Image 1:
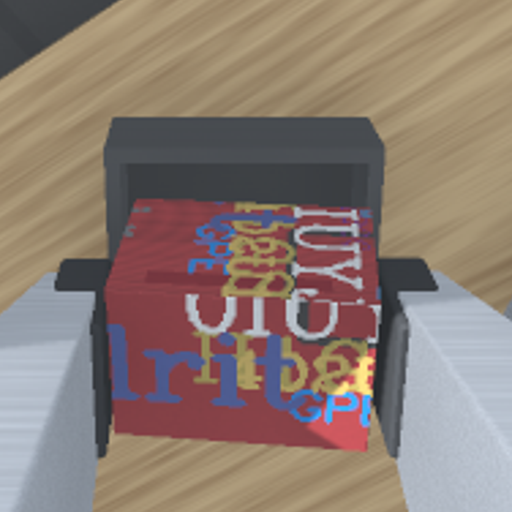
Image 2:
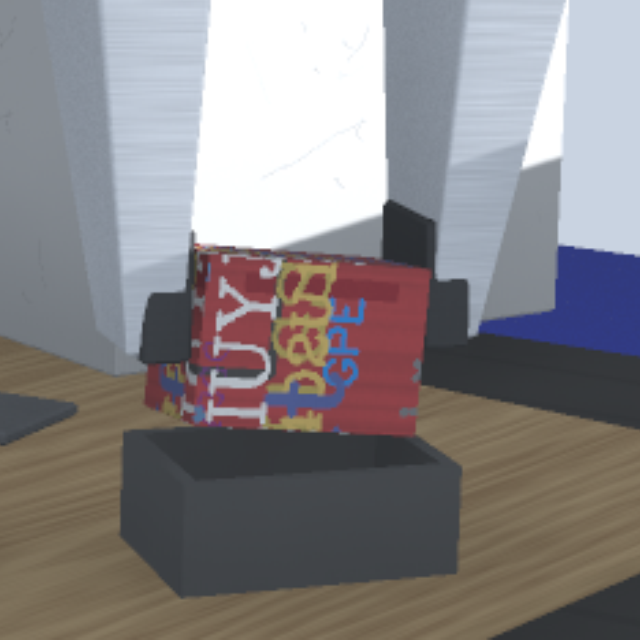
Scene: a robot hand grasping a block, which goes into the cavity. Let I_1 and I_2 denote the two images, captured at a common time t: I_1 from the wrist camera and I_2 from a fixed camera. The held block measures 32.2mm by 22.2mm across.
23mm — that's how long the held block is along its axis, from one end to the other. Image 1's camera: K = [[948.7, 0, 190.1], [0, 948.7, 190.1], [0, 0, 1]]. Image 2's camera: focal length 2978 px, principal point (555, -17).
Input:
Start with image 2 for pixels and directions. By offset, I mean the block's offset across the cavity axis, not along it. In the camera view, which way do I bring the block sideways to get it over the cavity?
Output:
To the right

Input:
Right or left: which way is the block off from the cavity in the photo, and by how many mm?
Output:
Left, 1.8 mm

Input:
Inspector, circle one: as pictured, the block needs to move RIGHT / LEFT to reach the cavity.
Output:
Right

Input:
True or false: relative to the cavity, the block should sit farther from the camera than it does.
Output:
False

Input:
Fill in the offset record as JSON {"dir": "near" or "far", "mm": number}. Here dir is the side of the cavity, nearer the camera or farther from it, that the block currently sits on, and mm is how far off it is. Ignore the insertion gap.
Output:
{"dir": "far", "mm": 2.2}

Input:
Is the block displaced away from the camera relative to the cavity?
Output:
Yes

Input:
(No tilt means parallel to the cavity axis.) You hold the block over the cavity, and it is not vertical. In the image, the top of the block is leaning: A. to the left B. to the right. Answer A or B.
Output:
B

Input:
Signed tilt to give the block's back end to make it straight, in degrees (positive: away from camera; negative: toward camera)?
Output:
-8.7°

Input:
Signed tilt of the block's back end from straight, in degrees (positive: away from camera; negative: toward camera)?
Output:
+8.7°

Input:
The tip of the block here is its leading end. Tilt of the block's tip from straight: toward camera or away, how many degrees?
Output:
Toward, 8.7°
